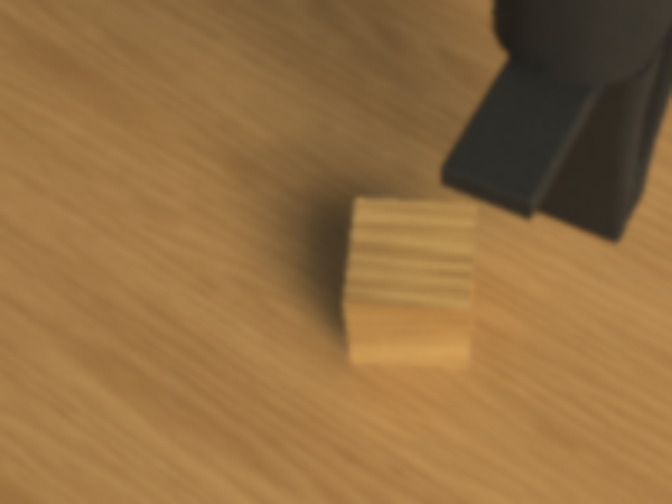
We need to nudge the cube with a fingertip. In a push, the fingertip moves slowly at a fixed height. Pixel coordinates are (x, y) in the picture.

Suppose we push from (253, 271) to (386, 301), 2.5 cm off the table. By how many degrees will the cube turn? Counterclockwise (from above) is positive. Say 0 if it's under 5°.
34
